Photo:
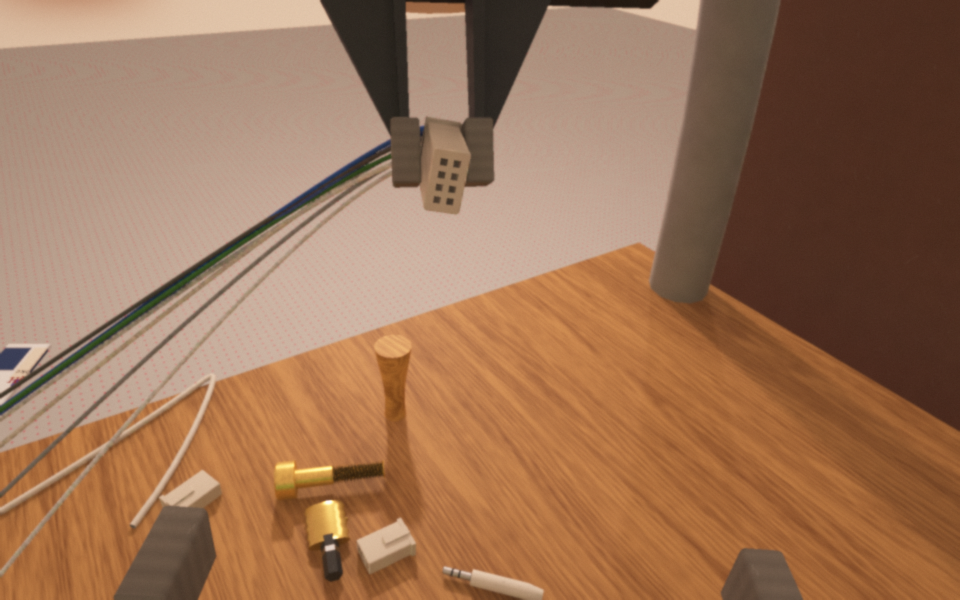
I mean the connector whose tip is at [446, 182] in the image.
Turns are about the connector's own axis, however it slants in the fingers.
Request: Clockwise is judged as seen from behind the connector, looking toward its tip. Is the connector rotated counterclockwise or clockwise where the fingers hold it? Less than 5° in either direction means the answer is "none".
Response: Counterclockwise
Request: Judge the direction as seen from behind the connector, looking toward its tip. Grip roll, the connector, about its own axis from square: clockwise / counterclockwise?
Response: Counterclockwise
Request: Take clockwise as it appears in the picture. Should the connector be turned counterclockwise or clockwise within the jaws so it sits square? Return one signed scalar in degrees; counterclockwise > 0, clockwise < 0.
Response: 10
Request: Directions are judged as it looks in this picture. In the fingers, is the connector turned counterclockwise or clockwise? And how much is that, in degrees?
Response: Clockwise, 10°
